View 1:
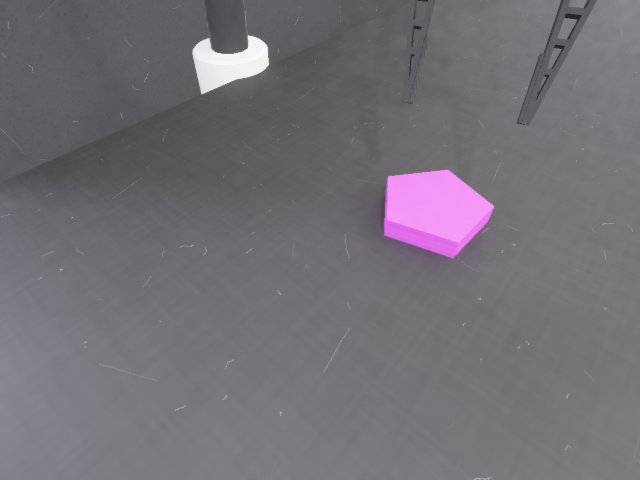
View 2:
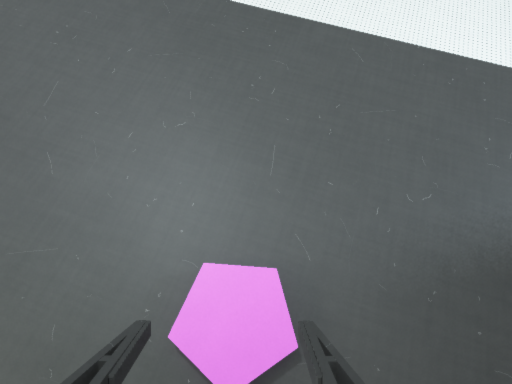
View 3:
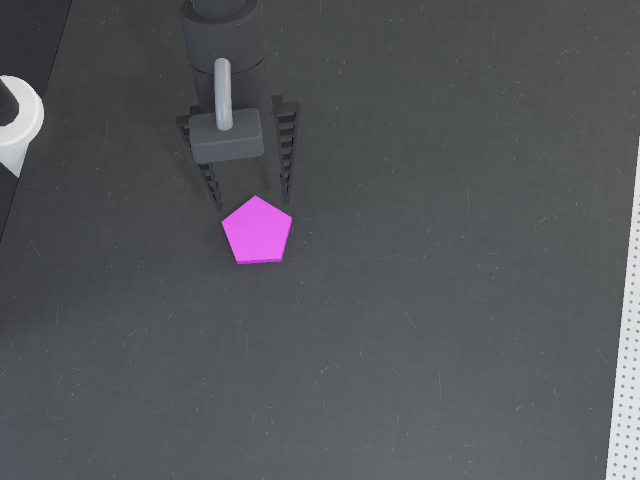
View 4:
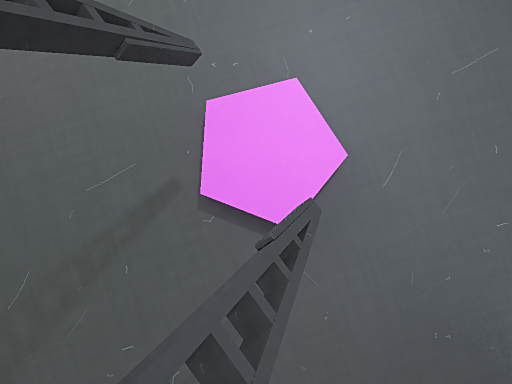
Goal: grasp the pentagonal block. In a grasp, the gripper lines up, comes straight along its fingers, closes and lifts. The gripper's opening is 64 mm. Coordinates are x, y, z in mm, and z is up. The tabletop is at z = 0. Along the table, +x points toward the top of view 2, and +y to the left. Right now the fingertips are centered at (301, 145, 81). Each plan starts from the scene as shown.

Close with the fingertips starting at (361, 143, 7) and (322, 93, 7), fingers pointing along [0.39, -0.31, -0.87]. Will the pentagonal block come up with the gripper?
No

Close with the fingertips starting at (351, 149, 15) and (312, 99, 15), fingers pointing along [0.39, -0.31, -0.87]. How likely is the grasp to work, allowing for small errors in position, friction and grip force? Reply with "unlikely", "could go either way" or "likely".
unlikely

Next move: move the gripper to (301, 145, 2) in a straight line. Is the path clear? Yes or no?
No

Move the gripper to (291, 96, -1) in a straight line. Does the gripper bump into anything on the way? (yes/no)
yes
